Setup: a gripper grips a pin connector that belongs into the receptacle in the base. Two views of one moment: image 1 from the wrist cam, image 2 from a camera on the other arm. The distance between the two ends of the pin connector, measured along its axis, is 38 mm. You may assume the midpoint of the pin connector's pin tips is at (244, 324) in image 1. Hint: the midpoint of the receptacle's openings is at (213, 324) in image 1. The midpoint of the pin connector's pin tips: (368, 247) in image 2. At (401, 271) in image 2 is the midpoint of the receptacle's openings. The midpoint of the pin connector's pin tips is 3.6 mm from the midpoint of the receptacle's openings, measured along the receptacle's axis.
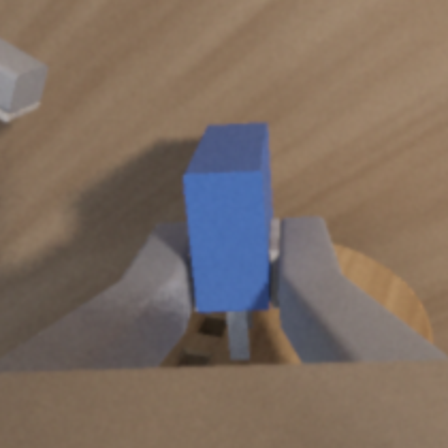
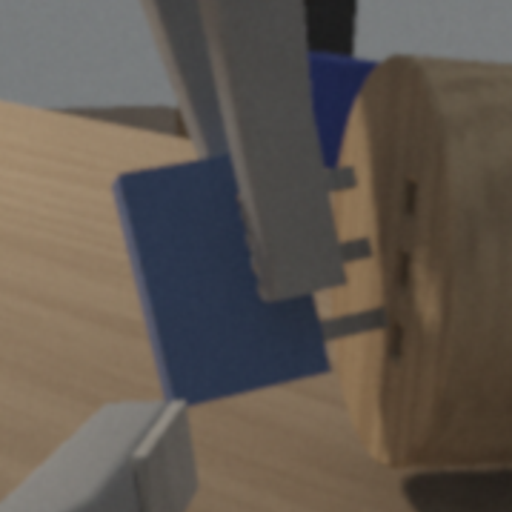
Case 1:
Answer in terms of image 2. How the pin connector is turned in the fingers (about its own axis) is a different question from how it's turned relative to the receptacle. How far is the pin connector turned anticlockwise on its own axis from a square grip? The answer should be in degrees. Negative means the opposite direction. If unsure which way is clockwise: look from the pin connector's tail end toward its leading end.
0.0

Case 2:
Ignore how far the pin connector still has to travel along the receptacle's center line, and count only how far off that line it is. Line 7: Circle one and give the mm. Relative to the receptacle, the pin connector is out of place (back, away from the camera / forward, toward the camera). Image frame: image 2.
Back, away from the camera, 7 mm

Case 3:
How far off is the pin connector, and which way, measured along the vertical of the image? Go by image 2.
4 mm toward the top

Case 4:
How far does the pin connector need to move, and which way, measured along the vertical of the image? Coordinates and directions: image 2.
4 mm toward the bottom

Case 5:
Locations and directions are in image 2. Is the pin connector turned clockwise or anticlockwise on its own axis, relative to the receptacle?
anticlockwise
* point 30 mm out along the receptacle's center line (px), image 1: (197, 207)
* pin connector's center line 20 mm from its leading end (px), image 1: (237, 235)
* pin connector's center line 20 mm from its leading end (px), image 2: (254, 271)
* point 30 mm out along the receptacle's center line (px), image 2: (219, 267)
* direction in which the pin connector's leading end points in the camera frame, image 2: [0.91, -0.24, 0.34]
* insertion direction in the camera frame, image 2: [0.93, -0.02, 0.36]
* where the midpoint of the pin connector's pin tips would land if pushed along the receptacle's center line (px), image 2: (388, 248)
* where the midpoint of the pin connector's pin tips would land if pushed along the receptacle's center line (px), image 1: (245, 336)

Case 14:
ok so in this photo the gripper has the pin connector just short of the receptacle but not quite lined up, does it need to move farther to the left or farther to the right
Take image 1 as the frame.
farther to the left

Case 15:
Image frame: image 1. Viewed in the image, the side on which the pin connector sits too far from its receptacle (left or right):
Right
